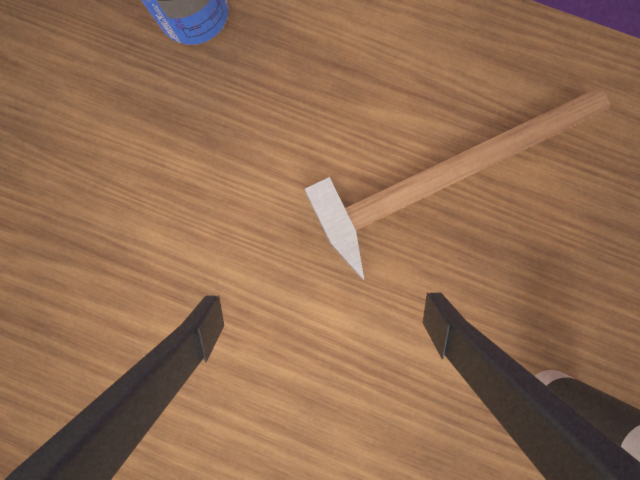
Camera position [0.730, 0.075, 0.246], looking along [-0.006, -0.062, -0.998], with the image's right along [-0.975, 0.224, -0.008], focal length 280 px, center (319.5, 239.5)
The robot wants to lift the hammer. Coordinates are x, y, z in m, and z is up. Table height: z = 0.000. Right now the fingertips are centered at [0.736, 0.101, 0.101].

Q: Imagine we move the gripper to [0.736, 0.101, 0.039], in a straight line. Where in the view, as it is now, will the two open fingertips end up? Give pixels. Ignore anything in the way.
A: [252, 294] and [393, 292]

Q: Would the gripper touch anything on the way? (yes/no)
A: no
